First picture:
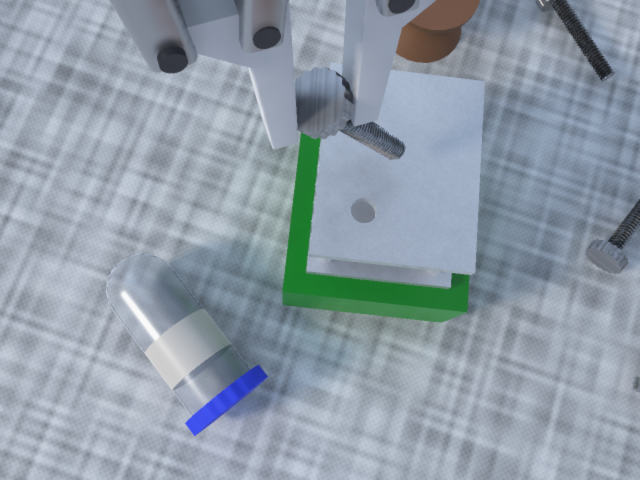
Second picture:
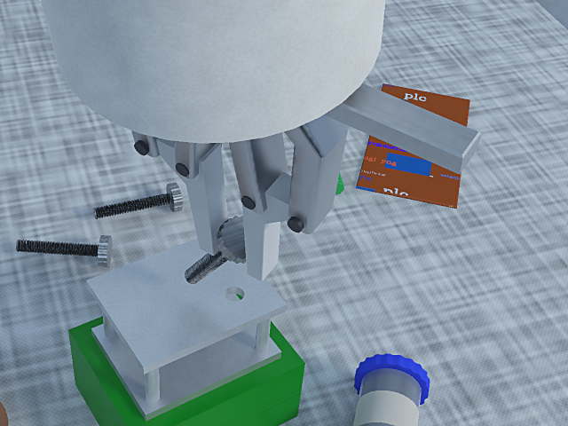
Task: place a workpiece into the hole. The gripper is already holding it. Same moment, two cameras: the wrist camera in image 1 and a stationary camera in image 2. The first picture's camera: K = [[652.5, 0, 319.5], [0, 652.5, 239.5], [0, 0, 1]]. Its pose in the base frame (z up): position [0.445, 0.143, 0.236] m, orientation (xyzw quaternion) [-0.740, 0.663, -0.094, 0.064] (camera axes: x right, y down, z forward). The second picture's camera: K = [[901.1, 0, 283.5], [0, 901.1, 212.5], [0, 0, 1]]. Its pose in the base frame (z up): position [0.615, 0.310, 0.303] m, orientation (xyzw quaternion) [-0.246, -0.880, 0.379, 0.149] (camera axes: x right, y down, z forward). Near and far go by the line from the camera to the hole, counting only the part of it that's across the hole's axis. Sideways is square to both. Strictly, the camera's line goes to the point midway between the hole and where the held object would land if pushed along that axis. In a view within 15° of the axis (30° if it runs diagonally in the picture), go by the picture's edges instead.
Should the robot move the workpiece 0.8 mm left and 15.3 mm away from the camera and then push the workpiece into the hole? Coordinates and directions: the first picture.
Not yet. That move goes the wrong way. Tilt the workpiece's back end 28° right and 19° away from the camera, pivoting on its tip. Shift the workpiece 0.8 mm left and 15.3 mm towards the camera. Then guide it straight in.
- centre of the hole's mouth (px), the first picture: (363, 210)
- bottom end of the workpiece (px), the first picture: (395, 149)
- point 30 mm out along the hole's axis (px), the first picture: (379, 175)
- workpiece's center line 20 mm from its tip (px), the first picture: (361, 129)
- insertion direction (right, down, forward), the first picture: [-0.05, 0.22, 0.97]
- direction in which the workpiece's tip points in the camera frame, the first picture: [0.50, 0.13, 0.86]
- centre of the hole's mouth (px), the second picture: (234, 293)
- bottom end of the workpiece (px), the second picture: (192, 276)
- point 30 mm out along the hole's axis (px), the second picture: (237, 233)
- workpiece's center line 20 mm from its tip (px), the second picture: (214, 258)
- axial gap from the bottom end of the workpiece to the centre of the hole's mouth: 11.1 mm
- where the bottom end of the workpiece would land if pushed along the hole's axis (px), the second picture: (191, 297)
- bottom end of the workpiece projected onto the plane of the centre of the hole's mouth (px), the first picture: (388, 164)
